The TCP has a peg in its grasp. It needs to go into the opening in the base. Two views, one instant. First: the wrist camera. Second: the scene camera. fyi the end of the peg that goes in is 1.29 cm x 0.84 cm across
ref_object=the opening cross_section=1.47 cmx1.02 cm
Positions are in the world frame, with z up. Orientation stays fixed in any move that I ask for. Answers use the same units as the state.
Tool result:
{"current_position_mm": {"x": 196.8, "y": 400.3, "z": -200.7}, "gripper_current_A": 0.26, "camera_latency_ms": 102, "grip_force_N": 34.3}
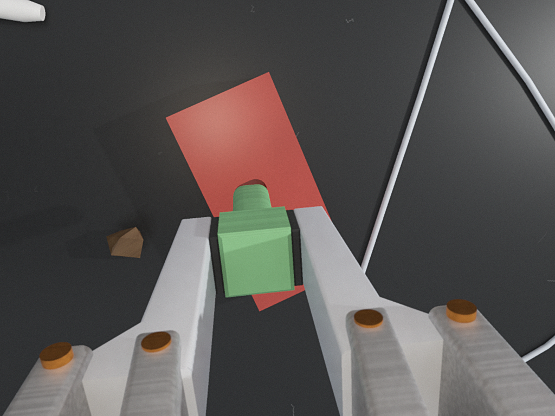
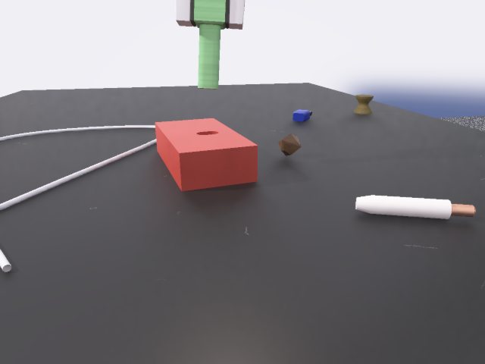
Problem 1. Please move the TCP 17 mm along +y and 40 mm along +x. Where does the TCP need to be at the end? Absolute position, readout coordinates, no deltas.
{"x": 236.8, "y": 417.3, "z": -200.7}
